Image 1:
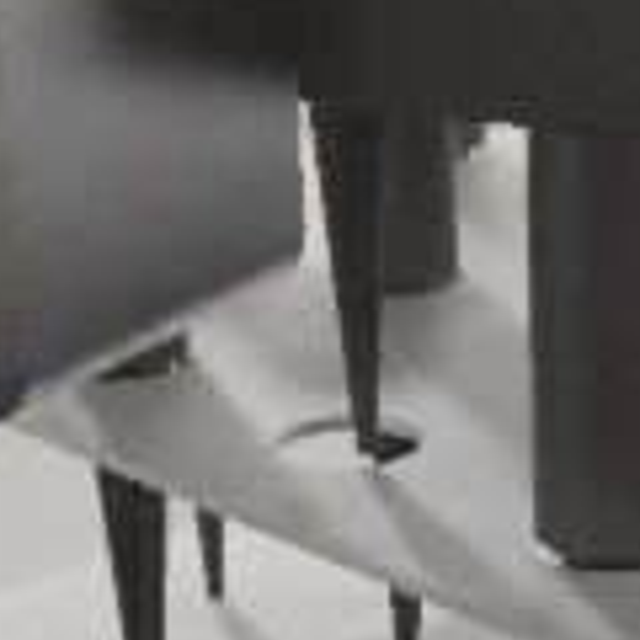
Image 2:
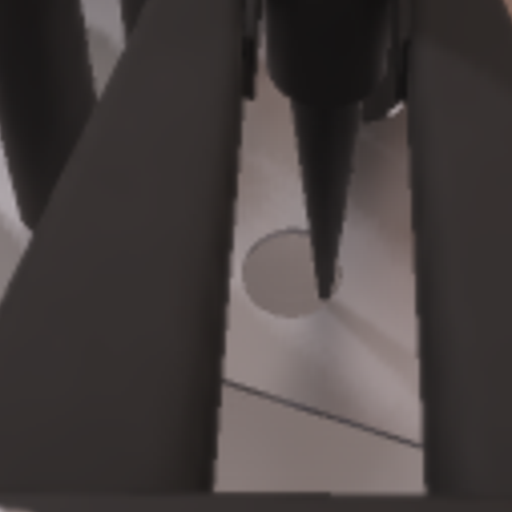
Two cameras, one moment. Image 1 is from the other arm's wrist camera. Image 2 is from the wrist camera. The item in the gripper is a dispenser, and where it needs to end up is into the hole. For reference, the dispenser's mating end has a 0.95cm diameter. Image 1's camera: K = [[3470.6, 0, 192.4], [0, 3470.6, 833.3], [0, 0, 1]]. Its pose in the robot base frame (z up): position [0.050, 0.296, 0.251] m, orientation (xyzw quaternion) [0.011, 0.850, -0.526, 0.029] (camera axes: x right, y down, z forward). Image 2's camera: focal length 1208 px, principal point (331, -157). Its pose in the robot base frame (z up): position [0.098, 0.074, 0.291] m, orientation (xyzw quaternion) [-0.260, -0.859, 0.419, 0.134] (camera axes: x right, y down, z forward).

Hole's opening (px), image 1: (348, 441)
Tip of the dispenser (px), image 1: (366, 452)
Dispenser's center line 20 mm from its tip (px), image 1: (355, 240)
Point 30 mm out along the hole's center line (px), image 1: (334, 123)
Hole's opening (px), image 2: (292, 271)
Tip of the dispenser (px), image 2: (325, 294)
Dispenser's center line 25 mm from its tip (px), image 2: (325, 184)
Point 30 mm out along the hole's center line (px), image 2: (290, 135)
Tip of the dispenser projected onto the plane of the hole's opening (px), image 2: (325, 298)
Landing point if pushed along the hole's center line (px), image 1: (367, 463)

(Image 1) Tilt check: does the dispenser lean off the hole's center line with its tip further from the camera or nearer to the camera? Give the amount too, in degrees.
0.5° further

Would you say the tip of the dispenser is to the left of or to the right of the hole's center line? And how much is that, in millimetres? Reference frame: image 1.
1.6 mm right

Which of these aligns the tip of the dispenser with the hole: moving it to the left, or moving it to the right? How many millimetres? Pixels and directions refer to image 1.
1.6 mm left

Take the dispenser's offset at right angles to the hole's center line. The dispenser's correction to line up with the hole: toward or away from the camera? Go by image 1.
Away
